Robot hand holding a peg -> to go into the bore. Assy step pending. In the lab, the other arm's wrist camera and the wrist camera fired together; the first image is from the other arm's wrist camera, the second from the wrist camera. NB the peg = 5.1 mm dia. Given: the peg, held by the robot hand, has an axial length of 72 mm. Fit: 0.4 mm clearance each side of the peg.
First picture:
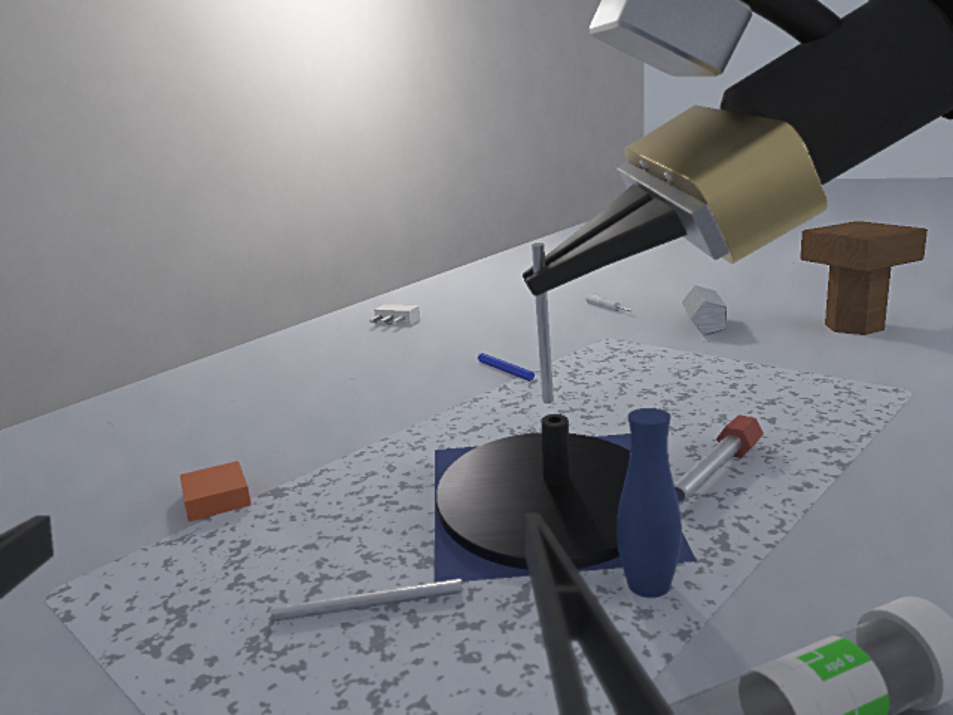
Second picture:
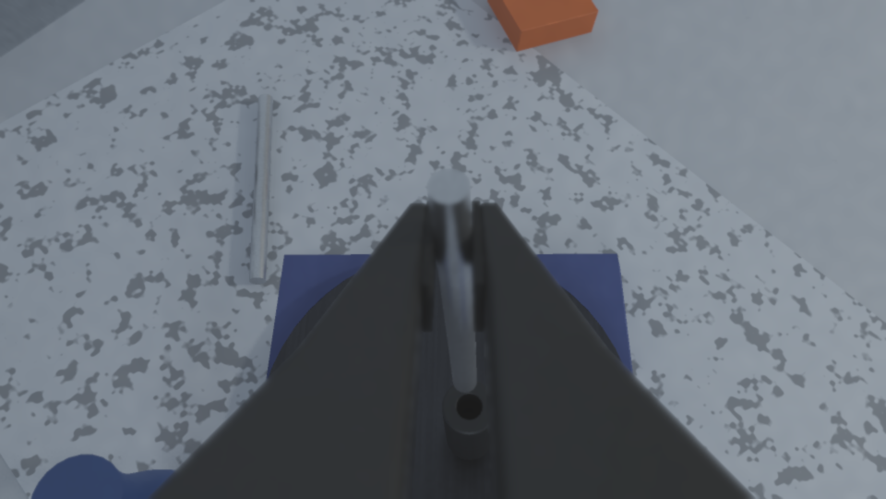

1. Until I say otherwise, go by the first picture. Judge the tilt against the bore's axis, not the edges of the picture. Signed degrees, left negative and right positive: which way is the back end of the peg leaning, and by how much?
-2°
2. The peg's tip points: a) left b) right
b
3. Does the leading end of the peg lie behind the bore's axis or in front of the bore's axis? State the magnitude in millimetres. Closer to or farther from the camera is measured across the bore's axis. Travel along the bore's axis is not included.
in front, 1.2 mm
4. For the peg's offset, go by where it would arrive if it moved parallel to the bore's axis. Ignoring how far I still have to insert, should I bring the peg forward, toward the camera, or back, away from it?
I should bring it back.
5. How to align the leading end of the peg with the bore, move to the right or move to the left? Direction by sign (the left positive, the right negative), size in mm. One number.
-2.7
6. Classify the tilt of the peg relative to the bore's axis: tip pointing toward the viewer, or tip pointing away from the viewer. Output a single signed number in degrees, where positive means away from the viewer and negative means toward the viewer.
1
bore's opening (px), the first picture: (554, 419)
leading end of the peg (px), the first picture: (548, 401)
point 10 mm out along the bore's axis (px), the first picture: (554, 399)
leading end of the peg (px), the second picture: (464, 380)
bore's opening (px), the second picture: (469, 406)
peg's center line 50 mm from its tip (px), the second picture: (455, 271)
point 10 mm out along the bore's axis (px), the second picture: (469, 394)
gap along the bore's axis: 10.1 mm
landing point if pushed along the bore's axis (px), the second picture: (465, 393)
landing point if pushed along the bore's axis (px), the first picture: (548, 421)
